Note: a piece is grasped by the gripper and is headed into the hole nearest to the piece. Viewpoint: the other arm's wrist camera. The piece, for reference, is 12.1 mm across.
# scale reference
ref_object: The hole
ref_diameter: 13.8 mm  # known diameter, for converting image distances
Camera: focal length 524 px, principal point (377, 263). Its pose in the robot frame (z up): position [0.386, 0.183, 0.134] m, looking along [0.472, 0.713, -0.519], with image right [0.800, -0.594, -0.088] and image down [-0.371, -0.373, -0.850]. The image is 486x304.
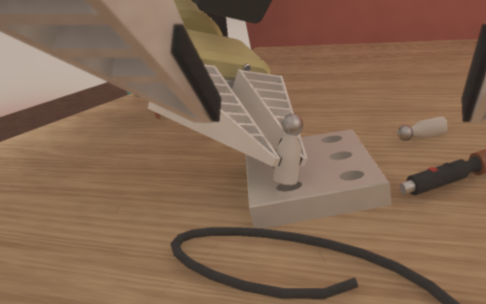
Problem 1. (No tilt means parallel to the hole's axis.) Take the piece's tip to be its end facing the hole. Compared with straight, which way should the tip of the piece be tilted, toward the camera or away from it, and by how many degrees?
Away from the camera, 7°
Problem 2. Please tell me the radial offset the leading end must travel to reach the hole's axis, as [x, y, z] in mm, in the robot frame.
[2.2, 0.8, 0.0]
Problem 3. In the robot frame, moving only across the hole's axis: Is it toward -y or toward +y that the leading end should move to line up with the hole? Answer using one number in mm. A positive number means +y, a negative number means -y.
1
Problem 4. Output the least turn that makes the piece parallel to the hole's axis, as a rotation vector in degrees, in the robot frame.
[-1, -19, 0]
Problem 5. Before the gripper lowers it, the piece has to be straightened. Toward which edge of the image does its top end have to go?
Left
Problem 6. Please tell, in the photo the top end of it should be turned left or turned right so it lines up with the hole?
left
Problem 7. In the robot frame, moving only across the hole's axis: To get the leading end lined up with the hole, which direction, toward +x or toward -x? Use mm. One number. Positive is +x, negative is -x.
2
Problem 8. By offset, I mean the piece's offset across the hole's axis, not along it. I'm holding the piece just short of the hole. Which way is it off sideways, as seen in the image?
Left.
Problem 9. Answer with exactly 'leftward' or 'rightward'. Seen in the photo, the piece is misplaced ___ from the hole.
leftward
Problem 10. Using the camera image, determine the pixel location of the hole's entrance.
(289, 186)
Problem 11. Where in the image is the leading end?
(285, 181)
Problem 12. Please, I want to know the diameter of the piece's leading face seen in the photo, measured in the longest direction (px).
22
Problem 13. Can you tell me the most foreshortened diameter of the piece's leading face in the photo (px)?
5
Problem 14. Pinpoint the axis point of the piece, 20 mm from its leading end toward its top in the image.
(290, 143)
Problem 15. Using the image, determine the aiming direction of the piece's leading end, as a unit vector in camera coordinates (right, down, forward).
[-0.19, 0.92, 0.35]
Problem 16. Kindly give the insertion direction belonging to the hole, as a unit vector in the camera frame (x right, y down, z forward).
[0.09, 0.85, 0.52]
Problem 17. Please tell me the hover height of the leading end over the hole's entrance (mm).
3
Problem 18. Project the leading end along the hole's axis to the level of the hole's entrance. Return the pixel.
(286, 187)
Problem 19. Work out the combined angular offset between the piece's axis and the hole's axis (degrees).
19
